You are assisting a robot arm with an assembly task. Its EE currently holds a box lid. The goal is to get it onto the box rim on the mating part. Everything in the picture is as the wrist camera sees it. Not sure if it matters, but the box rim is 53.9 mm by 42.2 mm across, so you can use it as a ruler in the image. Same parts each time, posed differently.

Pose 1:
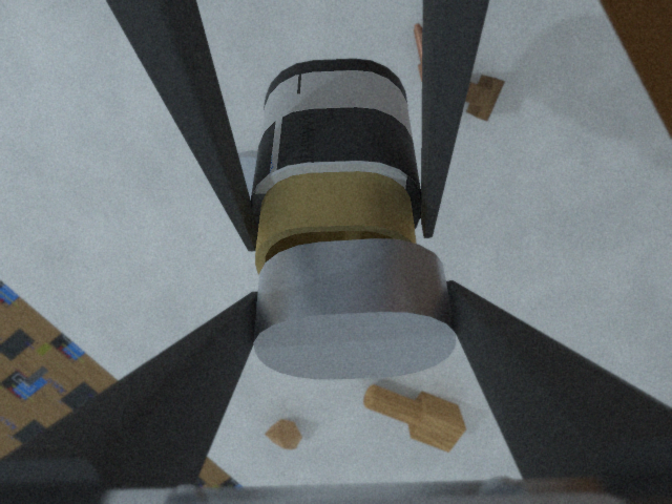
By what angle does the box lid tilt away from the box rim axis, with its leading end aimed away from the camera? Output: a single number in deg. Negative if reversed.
-3
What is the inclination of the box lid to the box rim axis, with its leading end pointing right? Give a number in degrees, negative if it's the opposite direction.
-1

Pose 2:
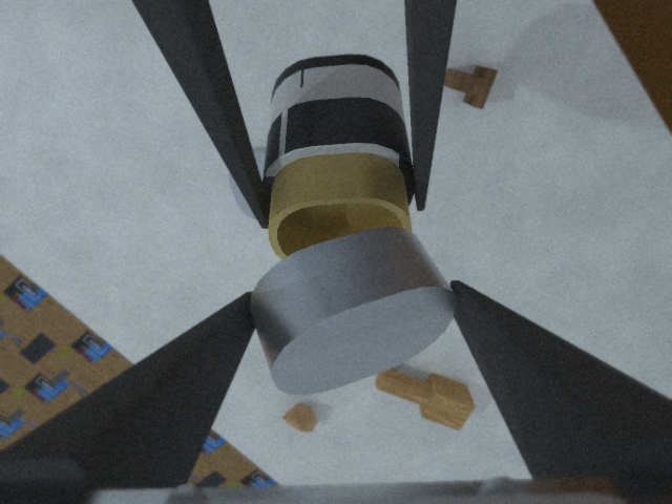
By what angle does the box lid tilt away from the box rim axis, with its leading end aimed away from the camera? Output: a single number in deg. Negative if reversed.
1
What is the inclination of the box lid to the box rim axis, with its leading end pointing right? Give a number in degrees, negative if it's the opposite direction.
-21

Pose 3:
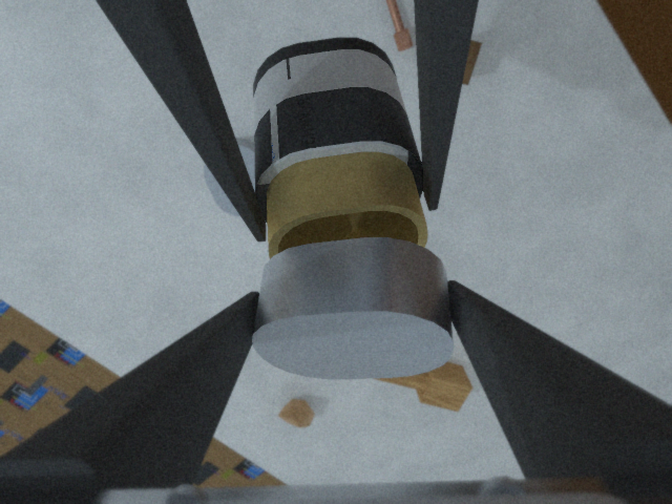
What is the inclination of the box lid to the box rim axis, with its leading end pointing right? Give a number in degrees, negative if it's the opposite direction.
9

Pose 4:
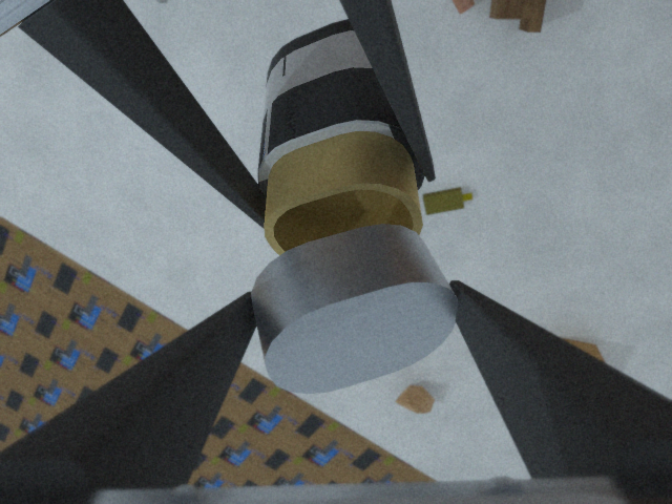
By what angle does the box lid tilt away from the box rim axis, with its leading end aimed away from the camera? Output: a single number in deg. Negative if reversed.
8
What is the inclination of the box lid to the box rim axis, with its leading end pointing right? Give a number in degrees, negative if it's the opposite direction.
-15

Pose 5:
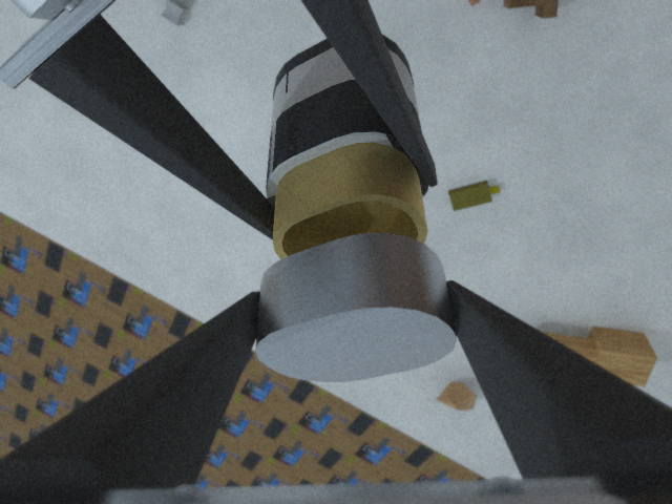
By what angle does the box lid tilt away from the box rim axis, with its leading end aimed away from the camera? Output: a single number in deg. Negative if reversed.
0
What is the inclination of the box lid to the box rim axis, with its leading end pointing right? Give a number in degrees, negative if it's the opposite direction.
0

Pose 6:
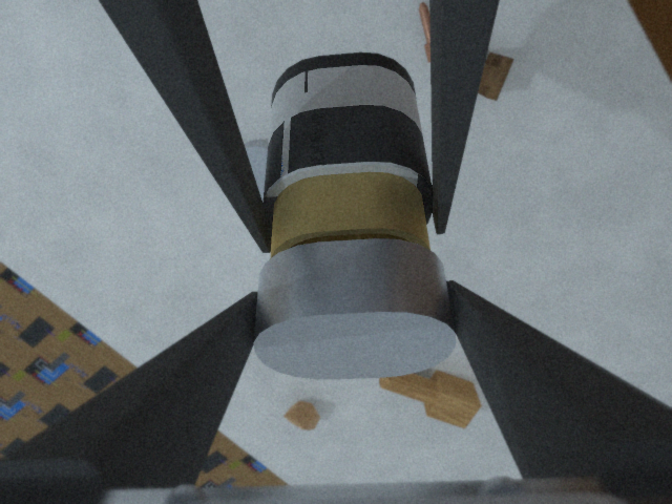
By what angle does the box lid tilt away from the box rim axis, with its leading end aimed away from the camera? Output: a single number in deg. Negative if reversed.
0
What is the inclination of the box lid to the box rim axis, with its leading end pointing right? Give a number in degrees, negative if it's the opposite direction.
0

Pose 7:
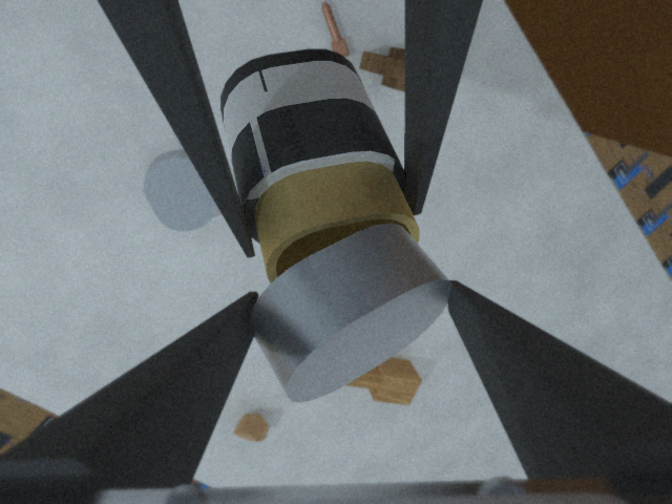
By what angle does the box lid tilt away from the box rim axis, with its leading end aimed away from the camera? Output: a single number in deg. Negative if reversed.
-3
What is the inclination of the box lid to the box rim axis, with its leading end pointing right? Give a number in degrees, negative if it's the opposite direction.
-16

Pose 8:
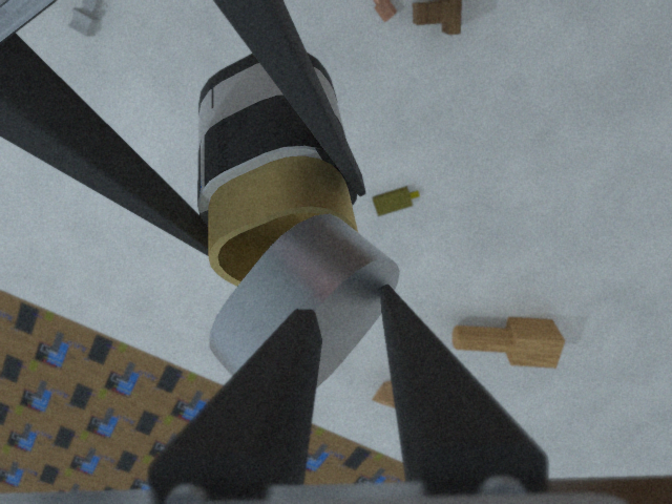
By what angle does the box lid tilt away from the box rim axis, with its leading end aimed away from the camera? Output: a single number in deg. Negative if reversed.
2
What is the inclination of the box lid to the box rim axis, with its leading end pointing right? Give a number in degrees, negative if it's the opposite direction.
-35
